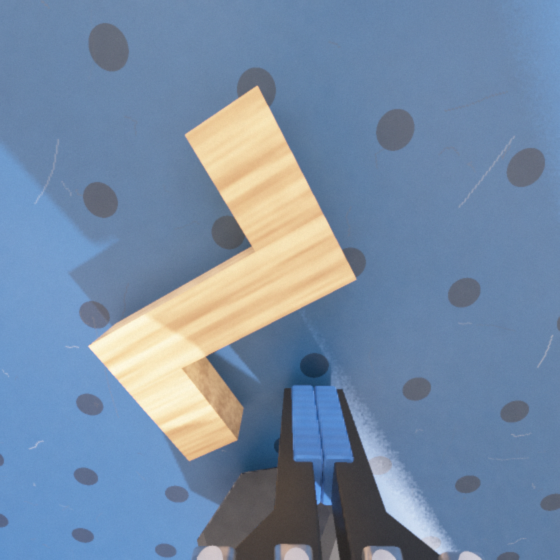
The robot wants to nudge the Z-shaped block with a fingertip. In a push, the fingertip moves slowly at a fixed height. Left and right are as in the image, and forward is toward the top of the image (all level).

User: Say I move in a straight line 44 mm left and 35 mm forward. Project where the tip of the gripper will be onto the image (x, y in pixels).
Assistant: [175, 313]

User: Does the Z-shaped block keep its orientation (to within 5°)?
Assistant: No
